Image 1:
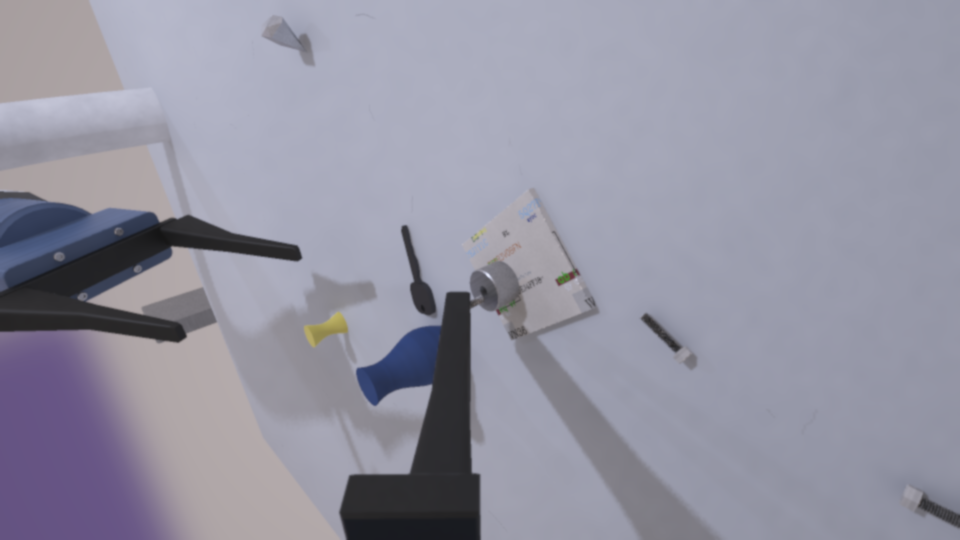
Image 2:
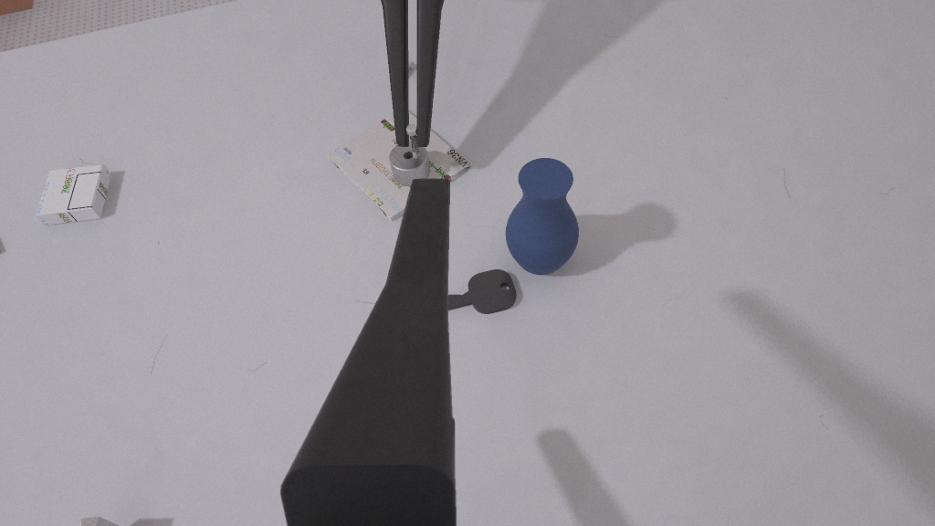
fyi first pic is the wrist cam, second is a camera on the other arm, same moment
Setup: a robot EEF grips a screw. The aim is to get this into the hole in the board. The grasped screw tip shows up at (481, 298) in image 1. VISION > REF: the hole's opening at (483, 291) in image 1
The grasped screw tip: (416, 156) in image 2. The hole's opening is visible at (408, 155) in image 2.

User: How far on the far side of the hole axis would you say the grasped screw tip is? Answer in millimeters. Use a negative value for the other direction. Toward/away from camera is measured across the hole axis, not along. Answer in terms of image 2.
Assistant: -2

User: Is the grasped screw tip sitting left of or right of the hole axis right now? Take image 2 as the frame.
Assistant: Right

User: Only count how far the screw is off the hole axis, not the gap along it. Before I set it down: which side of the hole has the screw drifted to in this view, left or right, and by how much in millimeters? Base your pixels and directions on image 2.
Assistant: Right, 4 millimeters
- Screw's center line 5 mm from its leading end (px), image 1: (472, 303)
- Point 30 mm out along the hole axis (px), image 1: (420, 321)
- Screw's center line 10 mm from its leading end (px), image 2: (413, 139)
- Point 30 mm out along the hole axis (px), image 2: (398, 105)
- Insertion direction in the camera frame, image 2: [0.06, 0.55, 0.83]
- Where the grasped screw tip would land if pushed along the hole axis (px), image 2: (416, 156)
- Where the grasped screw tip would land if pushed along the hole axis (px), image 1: (482, 298)

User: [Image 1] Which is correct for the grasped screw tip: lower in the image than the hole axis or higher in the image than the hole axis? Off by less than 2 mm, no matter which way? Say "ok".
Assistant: Lower

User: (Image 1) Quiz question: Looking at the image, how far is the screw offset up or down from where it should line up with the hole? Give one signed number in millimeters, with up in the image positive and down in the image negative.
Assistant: -2 mm
